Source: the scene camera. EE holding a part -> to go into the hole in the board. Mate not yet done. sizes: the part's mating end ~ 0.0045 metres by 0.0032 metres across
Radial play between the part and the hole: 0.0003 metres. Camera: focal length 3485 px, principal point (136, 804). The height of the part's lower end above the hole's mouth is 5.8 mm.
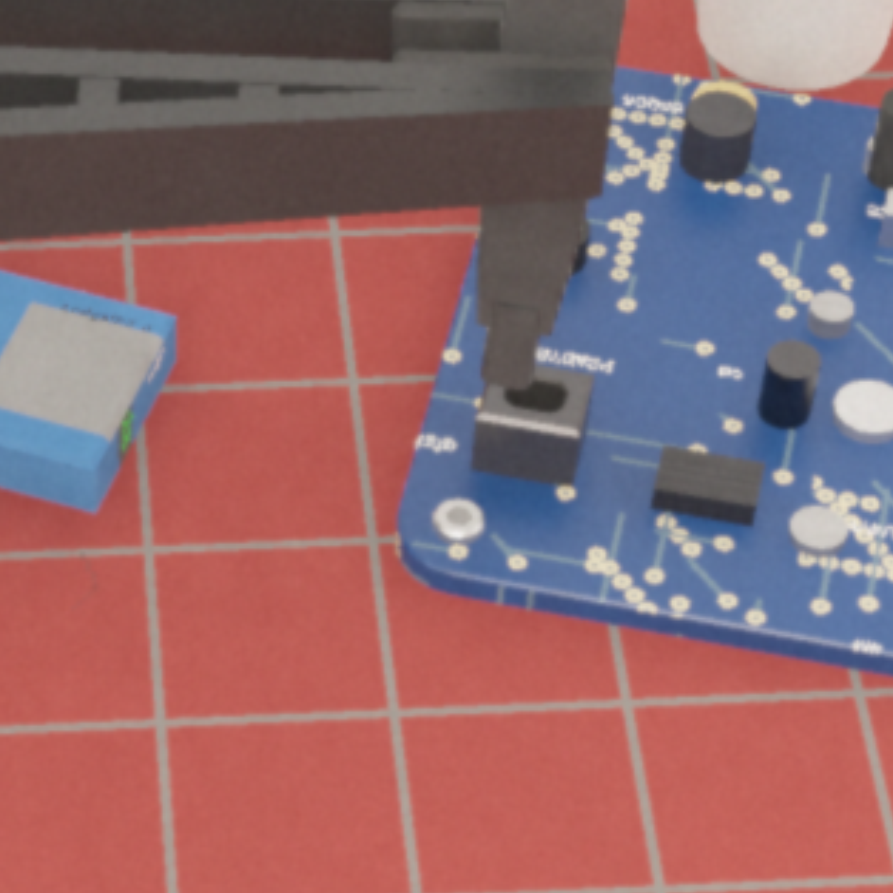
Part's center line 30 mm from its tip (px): (551, 91)
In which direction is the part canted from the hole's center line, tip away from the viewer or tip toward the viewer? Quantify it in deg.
Toward, 3°
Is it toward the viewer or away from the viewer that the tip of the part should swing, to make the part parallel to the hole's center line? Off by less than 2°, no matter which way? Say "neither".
Away
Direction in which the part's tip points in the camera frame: [-0.04, 0.65, 0.76]
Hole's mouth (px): (535, 393)
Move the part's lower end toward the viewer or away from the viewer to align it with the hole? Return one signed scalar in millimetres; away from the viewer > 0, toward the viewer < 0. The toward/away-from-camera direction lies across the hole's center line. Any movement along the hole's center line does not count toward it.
4
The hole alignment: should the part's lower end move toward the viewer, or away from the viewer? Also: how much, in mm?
Away, 4 mm
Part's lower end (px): (506, 375)
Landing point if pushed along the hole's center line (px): (501, 423)
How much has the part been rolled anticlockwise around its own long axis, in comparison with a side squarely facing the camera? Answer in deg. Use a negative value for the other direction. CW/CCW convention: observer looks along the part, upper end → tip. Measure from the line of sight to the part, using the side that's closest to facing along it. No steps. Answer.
-1
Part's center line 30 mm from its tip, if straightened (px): (535, 102)
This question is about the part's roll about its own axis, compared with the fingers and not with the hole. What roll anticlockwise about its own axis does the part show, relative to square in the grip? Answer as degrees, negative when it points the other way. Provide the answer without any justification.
-8
